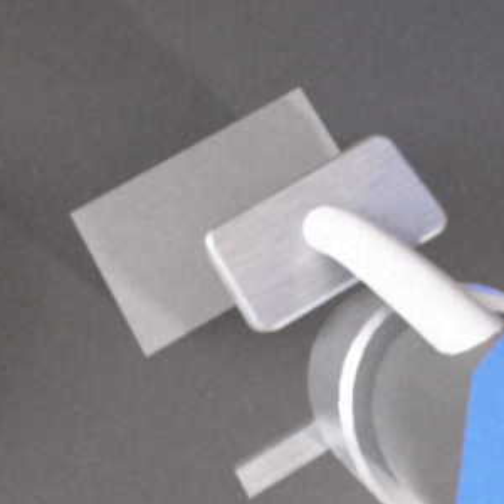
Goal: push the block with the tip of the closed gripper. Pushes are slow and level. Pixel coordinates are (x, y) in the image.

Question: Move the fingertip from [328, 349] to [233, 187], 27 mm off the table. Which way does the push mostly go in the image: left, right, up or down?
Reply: up

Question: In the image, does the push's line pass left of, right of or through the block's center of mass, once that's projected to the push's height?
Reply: Right of it

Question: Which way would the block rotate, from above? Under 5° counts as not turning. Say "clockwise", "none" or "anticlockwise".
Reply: anticlockwise
